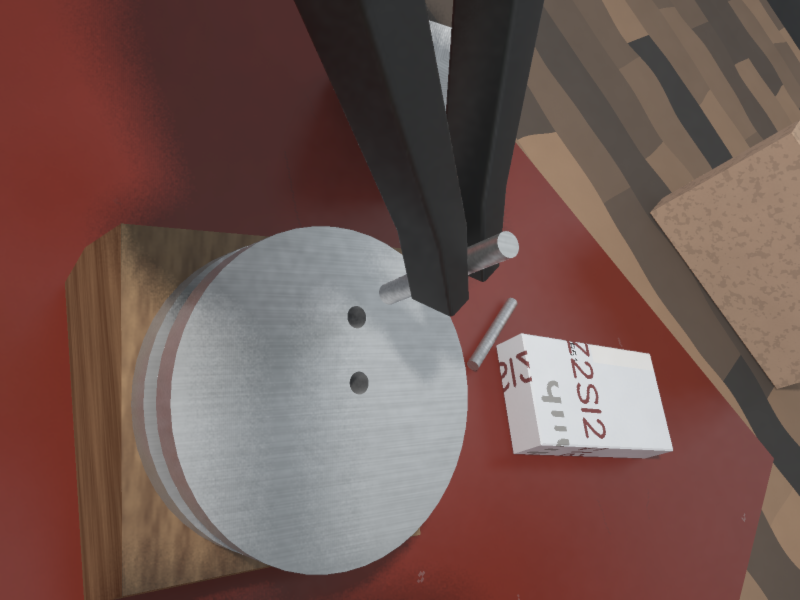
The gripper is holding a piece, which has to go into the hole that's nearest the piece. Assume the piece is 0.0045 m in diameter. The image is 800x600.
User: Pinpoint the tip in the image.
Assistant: (388, 293)
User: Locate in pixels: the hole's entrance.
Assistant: (356, 317)
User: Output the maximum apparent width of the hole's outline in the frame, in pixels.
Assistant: 23 px
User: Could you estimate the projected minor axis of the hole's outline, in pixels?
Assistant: 19 px
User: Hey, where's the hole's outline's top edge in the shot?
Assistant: (354, 306)
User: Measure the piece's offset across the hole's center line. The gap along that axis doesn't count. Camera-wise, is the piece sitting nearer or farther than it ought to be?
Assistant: farther
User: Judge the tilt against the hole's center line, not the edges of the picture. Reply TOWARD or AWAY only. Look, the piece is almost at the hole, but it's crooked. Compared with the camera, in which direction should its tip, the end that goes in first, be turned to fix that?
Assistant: TOWARD
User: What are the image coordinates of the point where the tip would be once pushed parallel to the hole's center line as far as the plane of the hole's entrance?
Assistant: (362, 299)
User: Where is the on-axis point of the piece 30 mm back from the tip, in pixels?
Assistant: (479, 256)
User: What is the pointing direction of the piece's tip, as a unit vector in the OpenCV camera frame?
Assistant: [-0.53, 0.20, 0.83]
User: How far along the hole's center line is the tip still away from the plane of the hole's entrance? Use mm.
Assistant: 10 mm
